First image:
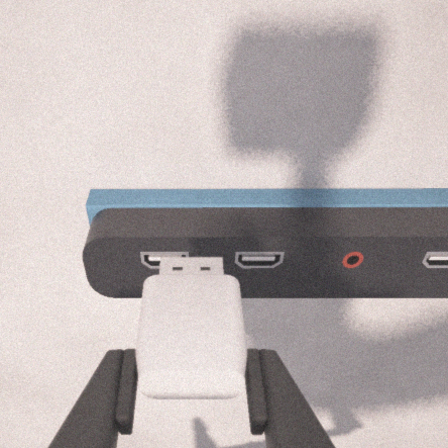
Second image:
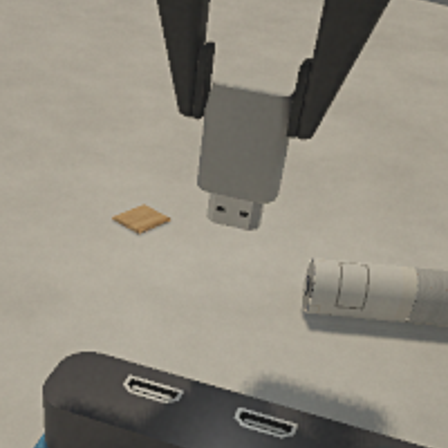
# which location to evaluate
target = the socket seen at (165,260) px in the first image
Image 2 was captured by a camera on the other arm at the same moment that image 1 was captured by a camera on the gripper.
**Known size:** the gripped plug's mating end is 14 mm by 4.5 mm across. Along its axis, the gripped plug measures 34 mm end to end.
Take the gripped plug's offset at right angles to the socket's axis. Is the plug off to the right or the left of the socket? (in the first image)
It's off to the right.

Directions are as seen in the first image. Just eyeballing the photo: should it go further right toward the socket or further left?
It should go further left.

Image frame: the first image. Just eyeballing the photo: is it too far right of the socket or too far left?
It's too far right.

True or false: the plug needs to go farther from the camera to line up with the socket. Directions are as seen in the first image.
True
